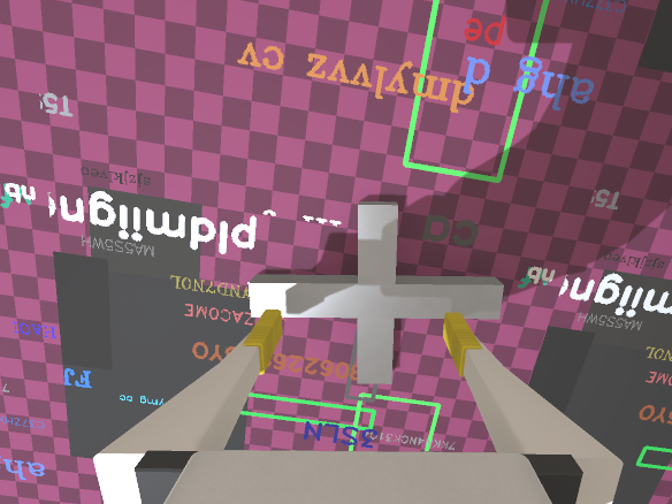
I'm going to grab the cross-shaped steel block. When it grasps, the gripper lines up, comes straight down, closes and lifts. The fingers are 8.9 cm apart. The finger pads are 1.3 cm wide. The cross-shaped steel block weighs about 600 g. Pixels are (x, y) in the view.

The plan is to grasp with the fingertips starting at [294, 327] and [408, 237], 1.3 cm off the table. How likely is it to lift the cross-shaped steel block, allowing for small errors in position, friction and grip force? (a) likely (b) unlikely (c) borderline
c
